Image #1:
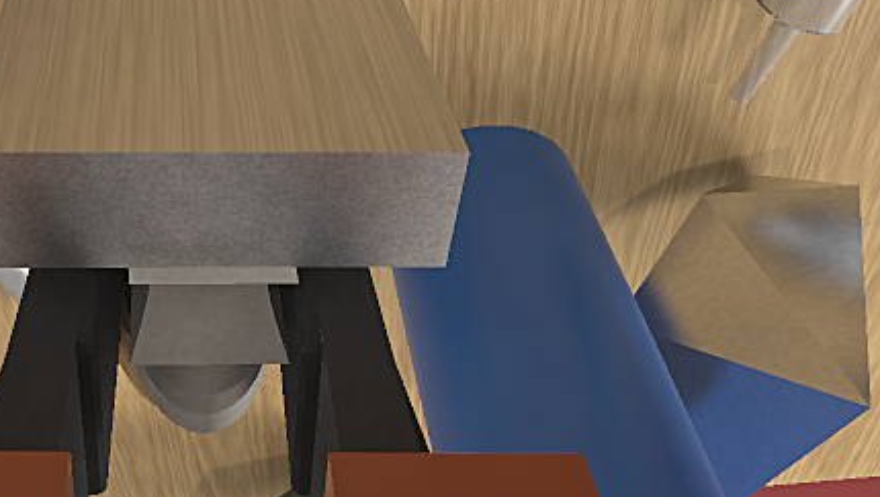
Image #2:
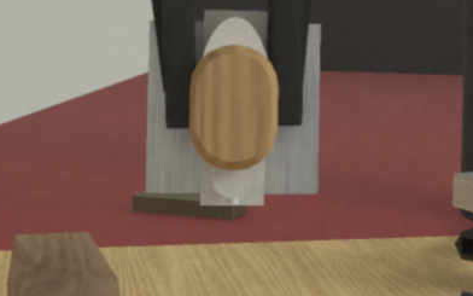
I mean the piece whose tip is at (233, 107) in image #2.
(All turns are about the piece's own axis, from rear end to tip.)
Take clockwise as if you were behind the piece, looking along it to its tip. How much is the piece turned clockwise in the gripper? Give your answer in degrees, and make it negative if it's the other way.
-2

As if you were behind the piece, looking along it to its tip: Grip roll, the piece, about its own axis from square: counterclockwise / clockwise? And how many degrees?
2 deg counterclockwise
